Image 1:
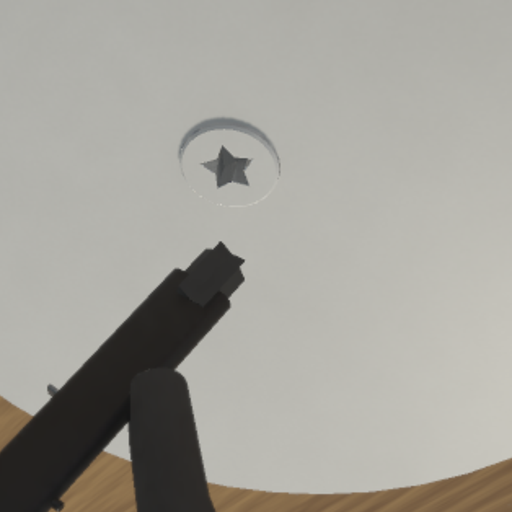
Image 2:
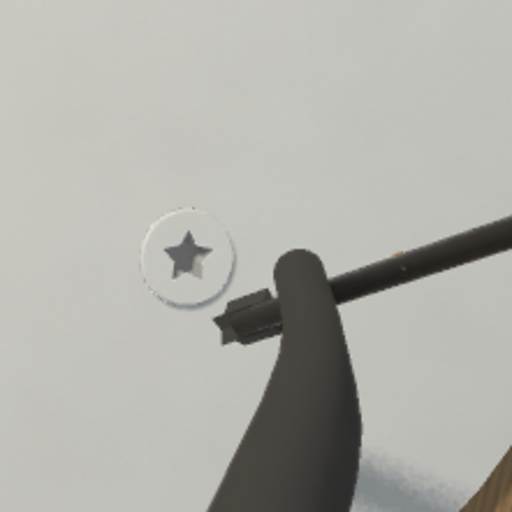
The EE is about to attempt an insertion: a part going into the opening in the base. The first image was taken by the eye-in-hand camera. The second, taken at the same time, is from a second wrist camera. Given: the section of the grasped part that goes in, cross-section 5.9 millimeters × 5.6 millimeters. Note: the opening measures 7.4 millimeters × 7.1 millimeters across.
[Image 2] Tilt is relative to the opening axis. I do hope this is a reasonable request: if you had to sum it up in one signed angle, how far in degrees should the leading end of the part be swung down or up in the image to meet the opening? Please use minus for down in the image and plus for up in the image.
+22.0°

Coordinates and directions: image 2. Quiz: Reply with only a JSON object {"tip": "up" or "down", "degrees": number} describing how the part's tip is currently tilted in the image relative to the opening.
{"tip": "down", "degrees": 22.0}

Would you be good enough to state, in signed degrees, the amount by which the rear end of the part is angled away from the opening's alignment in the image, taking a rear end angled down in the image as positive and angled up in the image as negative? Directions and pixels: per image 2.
-22.0°

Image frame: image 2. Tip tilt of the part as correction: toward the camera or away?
As correction, the tip should be tilted 14.6° away from the camera.

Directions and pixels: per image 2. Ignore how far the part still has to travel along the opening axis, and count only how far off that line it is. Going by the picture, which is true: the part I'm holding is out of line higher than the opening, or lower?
lower

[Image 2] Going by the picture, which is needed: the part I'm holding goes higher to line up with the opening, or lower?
higher
